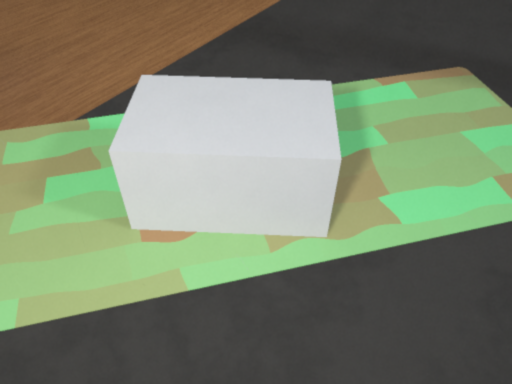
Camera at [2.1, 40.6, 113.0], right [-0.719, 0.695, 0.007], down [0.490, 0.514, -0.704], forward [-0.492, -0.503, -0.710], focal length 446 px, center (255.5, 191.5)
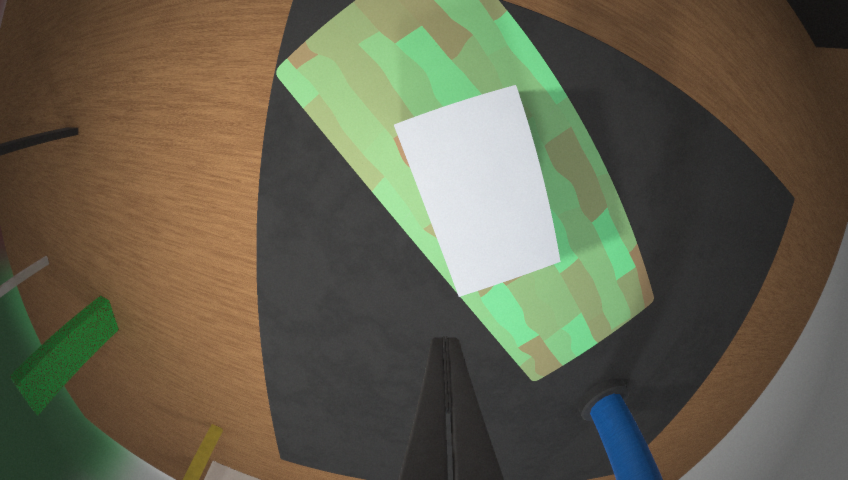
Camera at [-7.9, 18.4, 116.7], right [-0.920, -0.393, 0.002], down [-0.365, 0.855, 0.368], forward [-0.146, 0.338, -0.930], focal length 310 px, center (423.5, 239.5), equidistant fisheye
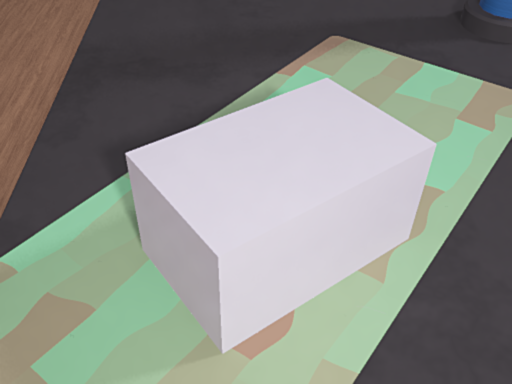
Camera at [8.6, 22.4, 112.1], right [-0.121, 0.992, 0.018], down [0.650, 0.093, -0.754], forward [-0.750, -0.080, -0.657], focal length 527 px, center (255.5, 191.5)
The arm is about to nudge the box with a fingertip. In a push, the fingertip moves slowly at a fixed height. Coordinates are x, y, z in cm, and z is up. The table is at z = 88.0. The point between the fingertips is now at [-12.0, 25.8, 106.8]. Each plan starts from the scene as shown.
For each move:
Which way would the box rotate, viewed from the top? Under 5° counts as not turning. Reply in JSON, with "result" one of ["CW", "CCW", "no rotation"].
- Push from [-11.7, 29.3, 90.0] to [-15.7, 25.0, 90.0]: {"result": "CCW"}
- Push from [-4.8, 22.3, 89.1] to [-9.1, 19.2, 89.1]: {"result": "CW"}
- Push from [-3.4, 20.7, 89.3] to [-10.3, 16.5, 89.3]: {"result": "CW"}
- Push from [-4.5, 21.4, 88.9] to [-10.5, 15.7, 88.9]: {"result": "CW"}
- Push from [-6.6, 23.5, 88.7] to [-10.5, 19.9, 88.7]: {"result": "CW"}
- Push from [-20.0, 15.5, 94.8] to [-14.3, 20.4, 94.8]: {"result": "CCW"}
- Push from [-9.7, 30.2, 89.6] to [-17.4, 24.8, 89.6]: {"result": "CCW"}
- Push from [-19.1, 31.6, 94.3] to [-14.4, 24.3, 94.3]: {"result": "CW"}
